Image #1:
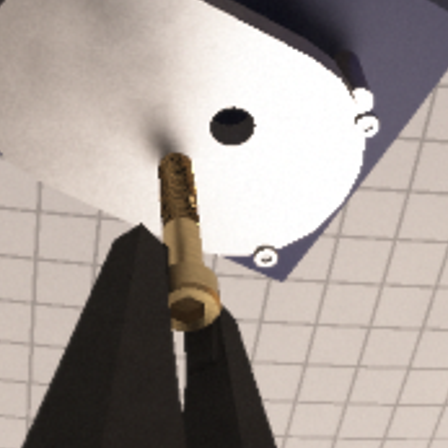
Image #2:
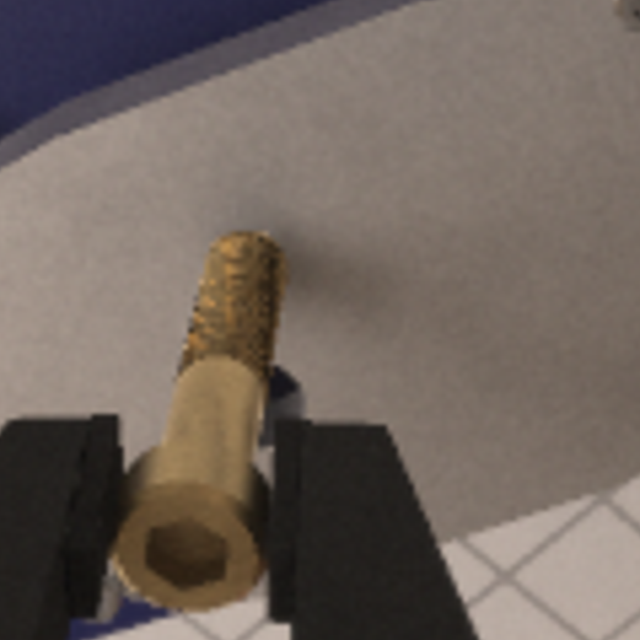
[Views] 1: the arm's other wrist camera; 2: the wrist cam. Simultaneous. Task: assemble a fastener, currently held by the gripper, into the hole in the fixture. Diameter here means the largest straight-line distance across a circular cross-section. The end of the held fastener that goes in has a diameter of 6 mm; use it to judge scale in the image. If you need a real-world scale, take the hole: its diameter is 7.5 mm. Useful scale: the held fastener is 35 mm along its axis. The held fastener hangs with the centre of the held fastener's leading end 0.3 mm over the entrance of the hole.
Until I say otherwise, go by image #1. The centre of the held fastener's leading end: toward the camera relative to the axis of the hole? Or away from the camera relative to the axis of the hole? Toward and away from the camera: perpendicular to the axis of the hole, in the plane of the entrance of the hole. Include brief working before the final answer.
Image #1: tip at [175, 166], hole at [232, 126]
Image #2: tip at [247, 265], hole at [255, 405]
Let g be the gap along the axis, d the offset away from image #1's camera, and s the offset to the right in image #1
s ≈ -9.7 mm
In image #1 it looks 5.4 mm out along the axis: 0.52 g + 0.85 d + 0.05 s = 5.4
In image #2 it looks -9.8 mm out along the axis: 0.52 g - 0.38 d + 0.77 s = -9.8
Solving: g = 0.4 mm, d = 6.7 mm
=> Away
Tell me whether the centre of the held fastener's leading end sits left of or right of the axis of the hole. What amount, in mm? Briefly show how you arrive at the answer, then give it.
Tip at [175, 166], hole at [232, 126]
Gap along the axis ≈ 0.3 mm
Pushed straight in, it lands at [175, 165]
Its miss has a component of 59.5 px left
Scale that way ≈ 6.16 px/mm
Offset = 59.5 / 6.16 = 9.7 mm
=> Left, 9.7 mm
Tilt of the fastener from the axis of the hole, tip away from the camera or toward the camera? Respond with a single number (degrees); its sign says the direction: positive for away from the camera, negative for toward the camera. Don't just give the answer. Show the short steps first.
If it were straight, the fastener would be seen about 33° from end-on
It's seen about 35° from end-on
Its tail end leans 35 - 33 = 2° away from the camera, so its tip points toward the camera
=> -2
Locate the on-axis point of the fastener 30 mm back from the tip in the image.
[185, 286]
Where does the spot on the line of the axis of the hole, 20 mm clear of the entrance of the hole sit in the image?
[241, 197]
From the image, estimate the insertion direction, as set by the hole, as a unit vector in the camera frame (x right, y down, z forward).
[-0.01, -0.42, 0.91]
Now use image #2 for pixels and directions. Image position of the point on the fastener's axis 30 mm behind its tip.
[196, 504]
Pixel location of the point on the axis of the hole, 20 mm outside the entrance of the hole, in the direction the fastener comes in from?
[237, 562]
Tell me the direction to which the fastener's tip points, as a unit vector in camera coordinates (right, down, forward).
[0.03, -0.42, 0.91]
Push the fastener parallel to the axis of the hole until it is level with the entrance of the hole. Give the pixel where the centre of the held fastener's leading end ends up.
[247, 263]
